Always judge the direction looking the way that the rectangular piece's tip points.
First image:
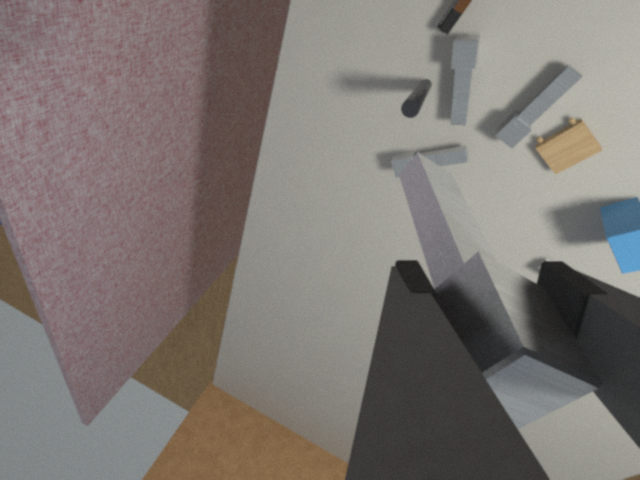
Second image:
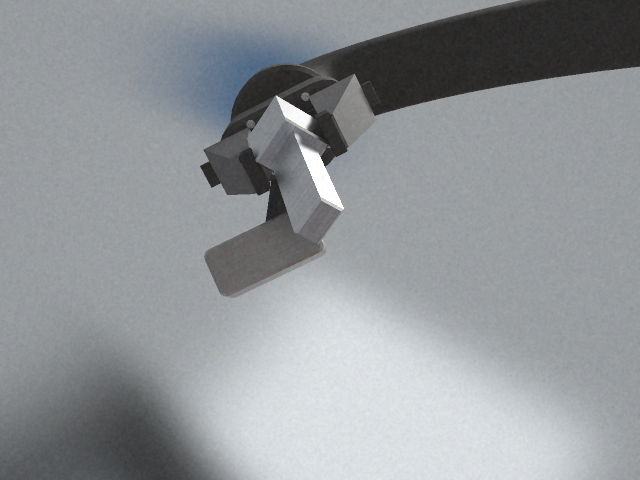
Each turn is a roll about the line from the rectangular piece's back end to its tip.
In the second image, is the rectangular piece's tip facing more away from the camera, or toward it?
toward
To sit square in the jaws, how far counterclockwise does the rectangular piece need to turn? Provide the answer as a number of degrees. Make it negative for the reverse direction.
31
